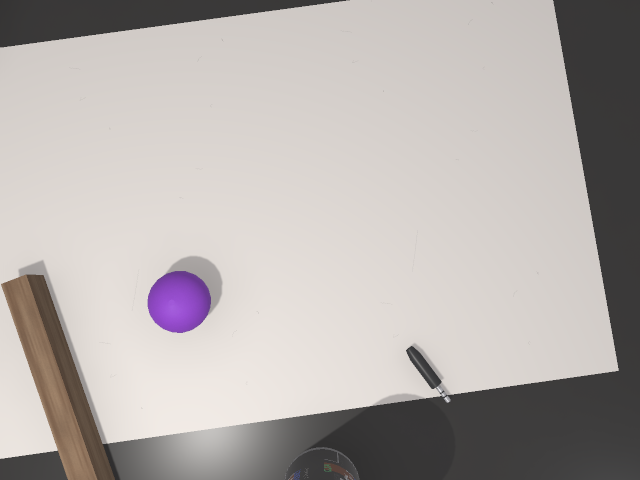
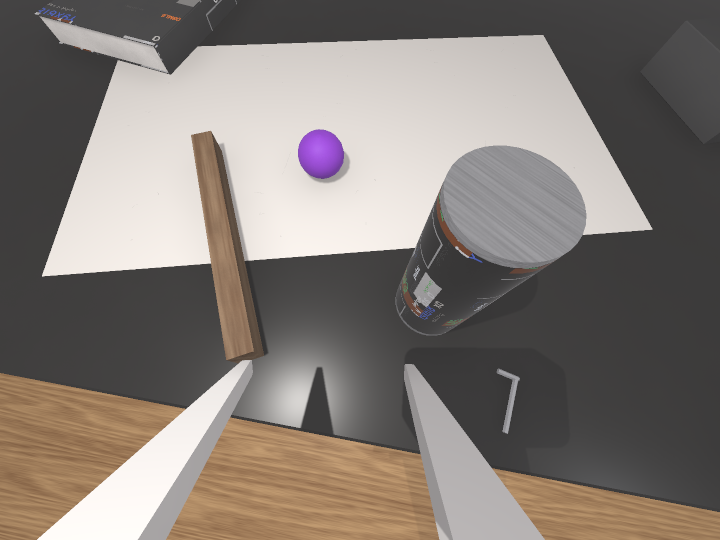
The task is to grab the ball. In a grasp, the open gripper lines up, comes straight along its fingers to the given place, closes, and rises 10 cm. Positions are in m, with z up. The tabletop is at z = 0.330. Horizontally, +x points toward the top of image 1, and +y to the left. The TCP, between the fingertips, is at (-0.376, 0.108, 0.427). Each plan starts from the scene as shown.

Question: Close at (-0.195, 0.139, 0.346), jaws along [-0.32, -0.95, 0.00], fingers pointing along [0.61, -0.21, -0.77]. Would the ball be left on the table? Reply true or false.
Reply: false

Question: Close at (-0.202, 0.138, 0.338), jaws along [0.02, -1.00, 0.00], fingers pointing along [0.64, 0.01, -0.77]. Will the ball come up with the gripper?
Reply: No.

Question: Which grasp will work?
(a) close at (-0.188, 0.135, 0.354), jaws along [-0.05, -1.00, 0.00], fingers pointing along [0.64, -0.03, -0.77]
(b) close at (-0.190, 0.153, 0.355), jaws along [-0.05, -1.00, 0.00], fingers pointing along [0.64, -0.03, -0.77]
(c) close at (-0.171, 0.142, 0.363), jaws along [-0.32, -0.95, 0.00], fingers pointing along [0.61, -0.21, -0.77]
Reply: (a)

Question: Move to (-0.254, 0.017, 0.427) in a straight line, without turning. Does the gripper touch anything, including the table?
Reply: Yes

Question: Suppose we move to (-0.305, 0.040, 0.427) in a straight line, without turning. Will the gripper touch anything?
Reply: Yes.
